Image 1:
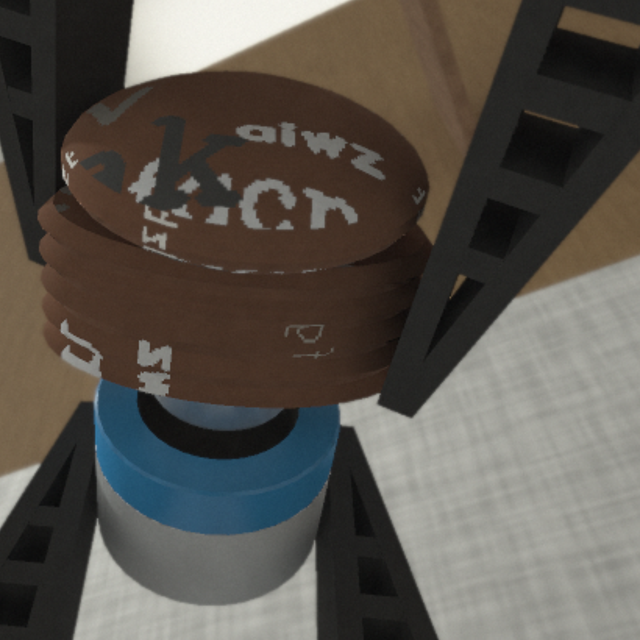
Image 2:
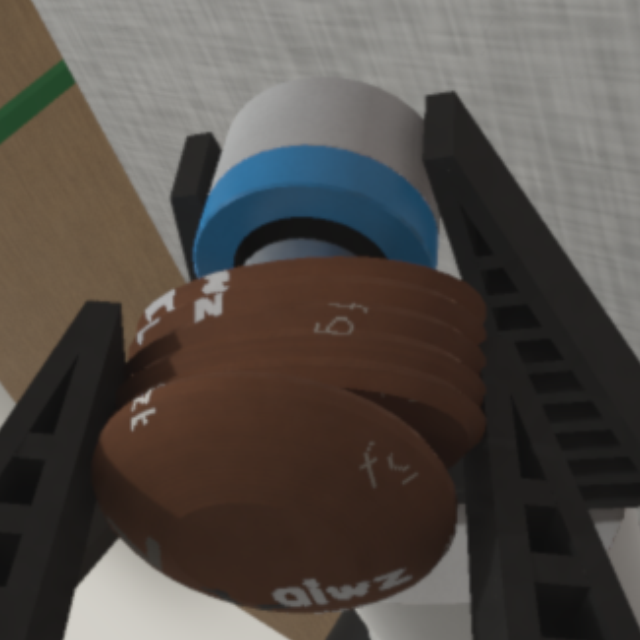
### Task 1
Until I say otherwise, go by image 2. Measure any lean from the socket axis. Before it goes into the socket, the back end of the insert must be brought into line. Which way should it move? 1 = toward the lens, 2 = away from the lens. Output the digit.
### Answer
2
